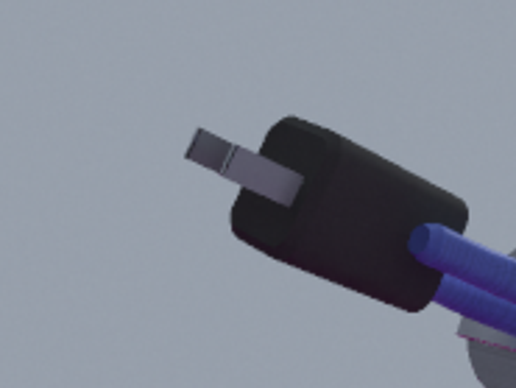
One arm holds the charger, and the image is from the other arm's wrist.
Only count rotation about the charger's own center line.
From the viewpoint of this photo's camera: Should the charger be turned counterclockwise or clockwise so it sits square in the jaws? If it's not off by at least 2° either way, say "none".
Counterclockwise
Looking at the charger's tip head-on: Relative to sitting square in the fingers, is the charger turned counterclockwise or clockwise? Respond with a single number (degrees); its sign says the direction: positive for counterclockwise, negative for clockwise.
-9
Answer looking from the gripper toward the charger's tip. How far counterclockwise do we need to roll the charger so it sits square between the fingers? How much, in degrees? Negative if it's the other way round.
-9
